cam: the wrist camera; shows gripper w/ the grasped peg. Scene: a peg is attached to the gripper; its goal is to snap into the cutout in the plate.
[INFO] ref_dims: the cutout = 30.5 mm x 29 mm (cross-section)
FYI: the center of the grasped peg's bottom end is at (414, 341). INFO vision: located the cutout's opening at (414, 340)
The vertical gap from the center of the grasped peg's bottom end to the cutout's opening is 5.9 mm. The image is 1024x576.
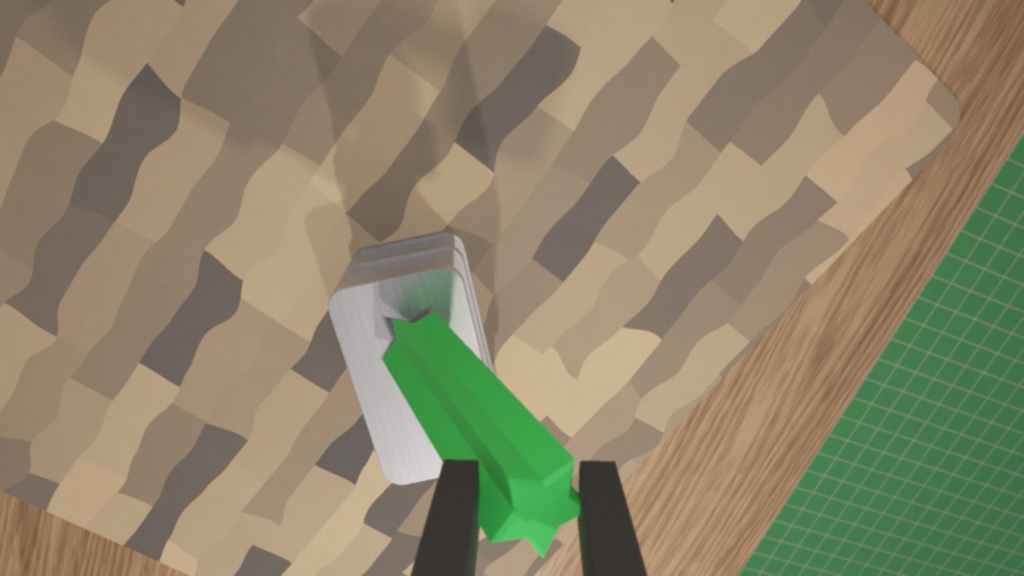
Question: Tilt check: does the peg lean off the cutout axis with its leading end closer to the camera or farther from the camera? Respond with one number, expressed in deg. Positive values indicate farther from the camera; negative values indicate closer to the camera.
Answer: +7
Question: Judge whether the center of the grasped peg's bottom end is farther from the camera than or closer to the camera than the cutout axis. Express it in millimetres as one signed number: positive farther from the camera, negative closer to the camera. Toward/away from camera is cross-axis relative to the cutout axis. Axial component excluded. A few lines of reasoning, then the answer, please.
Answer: Leading end at (414, 341), cutout at (414, 340)
Gap along the axis ≈ 5.9 mm
Pushed straight in, it lands at (415, 335)
Its miss has a component of 5.0 px closer to the camera
Scale that way ≈ 2.09 px/mm
Offset = 5.0 / 2.09 = 2.4 mm
Final answer: -2.4
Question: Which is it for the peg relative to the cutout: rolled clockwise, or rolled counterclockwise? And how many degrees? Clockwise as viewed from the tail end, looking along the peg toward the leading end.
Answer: Clockwise, 11°
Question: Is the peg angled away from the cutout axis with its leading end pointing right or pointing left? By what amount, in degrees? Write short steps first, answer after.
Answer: Leading end at (414, 341)
50 mm back along its center line: (453, 392)
If it were straight, that would be at (403, 403)
The difference has a component of 47.1 px right
At about 2.87 px/mm, that's 47.1 / 2.87 = 16.4 mm
Its tail end leans asin(16.4 / 50) = 19° that way, so its leading end points left
Final answer: Left, 19°
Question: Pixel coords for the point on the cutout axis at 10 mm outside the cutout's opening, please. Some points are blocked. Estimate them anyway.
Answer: (412, 350)
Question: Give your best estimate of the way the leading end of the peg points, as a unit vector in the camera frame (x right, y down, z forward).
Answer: [-0.41, -0.29, 0.86]
